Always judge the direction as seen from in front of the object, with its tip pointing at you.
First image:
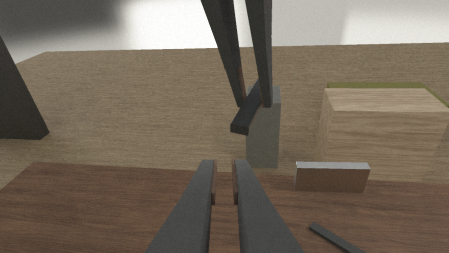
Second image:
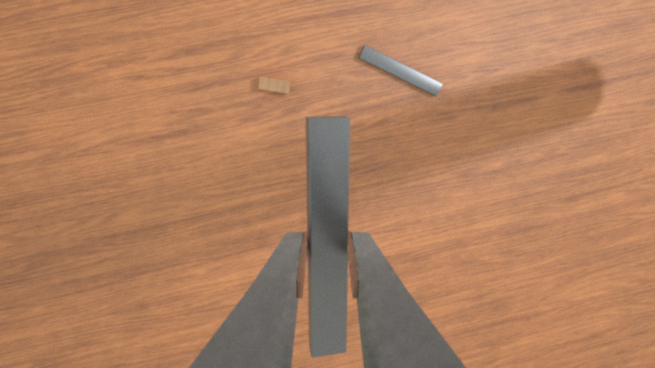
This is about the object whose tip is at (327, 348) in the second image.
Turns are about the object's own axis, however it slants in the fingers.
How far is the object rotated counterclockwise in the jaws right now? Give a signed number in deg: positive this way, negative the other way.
-12
